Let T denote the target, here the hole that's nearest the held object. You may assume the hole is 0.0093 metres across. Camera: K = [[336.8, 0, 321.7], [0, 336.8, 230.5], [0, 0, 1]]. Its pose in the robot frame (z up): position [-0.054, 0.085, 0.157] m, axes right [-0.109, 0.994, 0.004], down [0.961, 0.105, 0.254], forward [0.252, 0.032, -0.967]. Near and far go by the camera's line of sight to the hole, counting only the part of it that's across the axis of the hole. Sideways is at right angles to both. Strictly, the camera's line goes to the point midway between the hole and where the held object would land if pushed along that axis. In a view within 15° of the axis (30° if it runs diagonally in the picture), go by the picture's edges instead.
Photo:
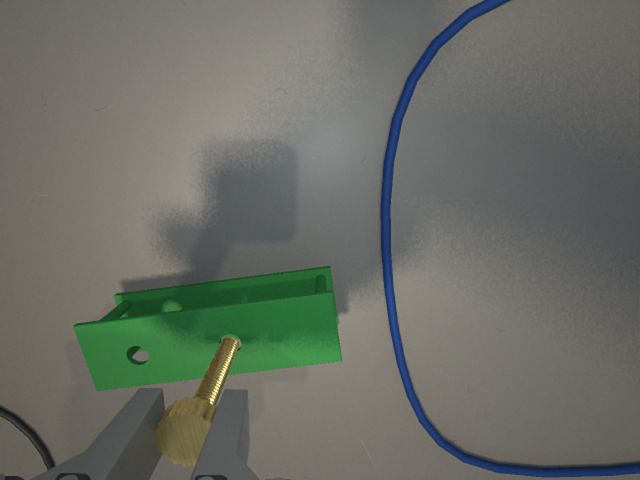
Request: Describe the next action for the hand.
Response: It's lined up and straight, so guide it straight in.
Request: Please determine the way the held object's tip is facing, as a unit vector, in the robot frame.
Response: [0.00, 0.00, -1.00]
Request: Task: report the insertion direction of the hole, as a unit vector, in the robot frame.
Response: [0.00, 0.00, -1.00]
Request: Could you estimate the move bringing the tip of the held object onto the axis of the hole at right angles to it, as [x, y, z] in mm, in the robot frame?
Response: [-0.2, 0.0, 0.0]
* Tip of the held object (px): (230, 344)
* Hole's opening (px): (230, 343)
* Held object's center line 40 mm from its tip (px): (196, 419)
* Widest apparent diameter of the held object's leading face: 18 px
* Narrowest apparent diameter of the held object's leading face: 16 px
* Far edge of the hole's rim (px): (226, 352)
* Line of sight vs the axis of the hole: 36°
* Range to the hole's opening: 15.6 cm
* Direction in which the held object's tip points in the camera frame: [0.00, -0.25, 0.97]
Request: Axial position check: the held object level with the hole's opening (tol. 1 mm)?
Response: Yes
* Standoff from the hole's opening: 0.2 mm
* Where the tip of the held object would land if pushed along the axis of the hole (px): (230, 344)
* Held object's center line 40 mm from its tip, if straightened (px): (196, 419)
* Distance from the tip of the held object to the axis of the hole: 0.2 mm
